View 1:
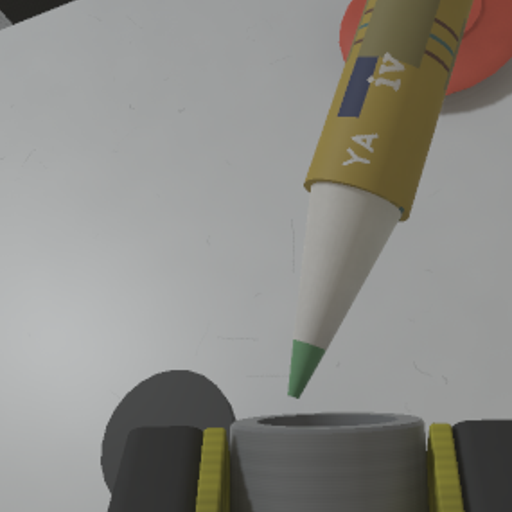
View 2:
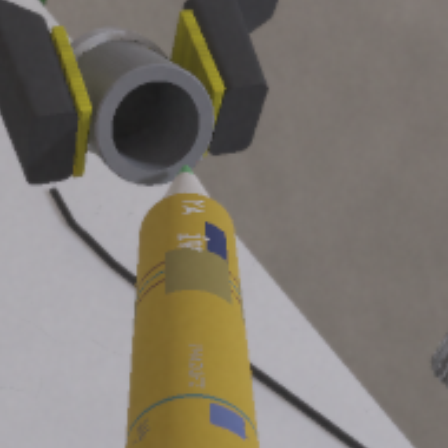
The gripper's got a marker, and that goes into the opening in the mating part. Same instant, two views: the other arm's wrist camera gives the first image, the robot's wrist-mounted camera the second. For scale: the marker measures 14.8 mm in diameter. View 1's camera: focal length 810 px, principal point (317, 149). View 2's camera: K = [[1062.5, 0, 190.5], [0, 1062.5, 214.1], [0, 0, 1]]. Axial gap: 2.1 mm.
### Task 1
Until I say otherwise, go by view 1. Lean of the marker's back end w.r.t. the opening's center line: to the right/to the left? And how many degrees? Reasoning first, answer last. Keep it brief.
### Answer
Leading end at (293, 397)
50 mm back along its center line: (404, 49)
If it were straight, that would be at (288, 21)
The difference has a component of 116.7 px to the right
At about 7.09 px/mm, that's 116.7 / 7.09 = 16.5 mm
Its back end leans asin(16.5 / 50) = 19° that way, so its leading end points to the left
Final answer: Right, 19 degrees
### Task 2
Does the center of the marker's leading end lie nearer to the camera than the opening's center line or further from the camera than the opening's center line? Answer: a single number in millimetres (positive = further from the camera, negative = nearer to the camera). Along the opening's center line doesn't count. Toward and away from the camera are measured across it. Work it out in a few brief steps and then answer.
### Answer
View 1: leading end at (293, 397), opening at (327, 419)
View 2: leading end at (185, 169), opening at (156, 126)
Let g be the gap along the axis, d the offset away from view 1's camera, and s the offset to the right in view 1
s ≈ -4.0 mm
In view 1 it looks 2.8 mm out along the axis: 1.0 g + 0.08 d = 2.8
In view 2 it looks 2.7 mm across the axis (down is positive): 0.69 d + 0.72 s = 2.7
Solving: g = 2.2 mm, d = 8.1 mm
Final answer: 8.1
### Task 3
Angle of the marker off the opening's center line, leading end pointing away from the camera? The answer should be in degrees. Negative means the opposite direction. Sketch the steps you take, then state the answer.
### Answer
If it were straight, the marker would be seen about 87° from end-on
It's seen about 91° from end-on
Its back end leans 91 - 87 = 4° further from the camera, so its leading end points nearer to the camera
Final answer: -4
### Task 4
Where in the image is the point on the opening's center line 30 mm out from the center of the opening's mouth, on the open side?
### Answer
(321, 163)
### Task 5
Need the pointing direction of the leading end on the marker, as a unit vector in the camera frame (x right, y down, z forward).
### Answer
[-0.31, 0.90, -0.30]
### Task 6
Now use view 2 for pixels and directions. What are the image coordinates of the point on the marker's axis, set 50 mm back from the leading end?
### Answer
(189, 314)
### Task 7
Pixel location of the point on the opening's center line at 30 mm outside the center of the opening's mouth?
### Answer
(217, 175)
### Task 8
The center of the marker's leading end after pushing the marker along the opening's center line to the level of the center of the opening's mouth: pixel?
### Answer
(181, 165)
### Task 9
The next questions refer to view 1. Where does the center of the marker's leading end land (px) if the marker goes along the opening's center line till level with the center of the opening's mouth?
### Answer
(293, 414)
